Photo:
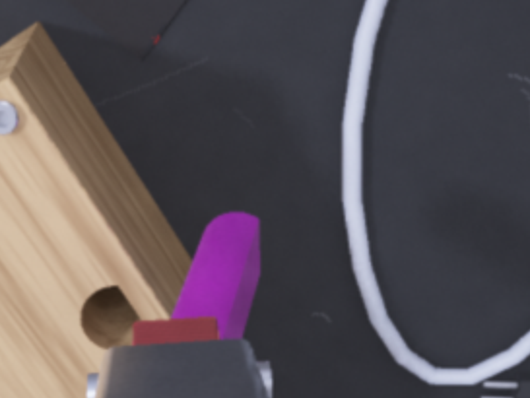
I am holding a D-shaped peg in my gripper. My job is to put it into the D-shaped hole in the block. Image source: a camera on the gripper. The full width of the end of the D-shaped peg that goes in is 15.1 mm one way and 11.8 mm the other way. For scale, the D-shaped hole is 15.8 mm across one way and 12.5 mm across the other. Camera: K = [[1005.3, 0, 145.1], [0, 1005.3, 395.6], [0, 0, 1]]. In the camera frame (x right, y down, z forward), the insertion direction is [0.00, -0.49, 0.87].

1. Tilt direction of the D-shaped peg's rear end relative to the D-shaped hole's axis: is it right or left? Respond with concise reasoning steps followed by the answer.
Tip at x=239, y=243
20 mm back along its center line: x=222, y=295
If it were straight, that would be at x=248, y=281
The difference has a component of 26.1 px left
At about 5.32 px/mm, that's 26.1 / 5.32 = 4.9 mm
Its rear end leans asin(4.9 / 20) = 14° that way, so its tip points right
So: Left
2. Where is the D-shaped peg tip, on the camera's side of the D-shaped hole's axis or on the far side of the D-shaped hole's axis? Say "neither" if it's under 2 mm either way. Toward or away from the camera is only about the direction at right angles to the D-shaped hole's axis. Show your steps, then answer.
Tip at x=239, y=243, D-shaped hole at x=116, y=318
Gap along the axis ≈ 4.7 mm
Pushed straight in, it lands at x=237, y=235
Its miss has a component of 73.9 px towards the camera
Scale that way ≈ 4.34 px/mm
Offset = 73.9 / 4.34 = 17.0 mm
So: Camera's side
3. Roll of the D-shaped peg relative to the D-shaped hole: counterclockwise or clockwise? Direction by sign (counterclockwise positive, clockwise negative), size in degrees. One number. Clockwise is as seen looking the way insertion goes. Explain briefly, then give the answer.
Across its tip, its midline runs from x=215, y=242 to x=263, y=244
Matched to the D-shaped hole, that would run from x=218, y=252 to x=260, y=234
So it's rolled about 28° clockwise
So: -28
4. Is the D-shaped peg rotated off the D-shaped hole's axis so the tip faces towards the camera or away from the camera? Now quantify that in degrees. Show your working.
If it were straight, the D-shaped peg would be seen about 22° from end-on
It's seen about 31° from end-on
Its rear end leans 31 - 22 = 9° away from the camera, so its tip points towards the camera
So: 9 degrees towards
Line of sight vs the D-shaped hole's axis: 25 degrees
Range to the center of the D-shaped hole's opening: 22.0 cm
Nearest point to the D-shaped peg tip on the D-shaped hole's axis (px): x=115, y=328
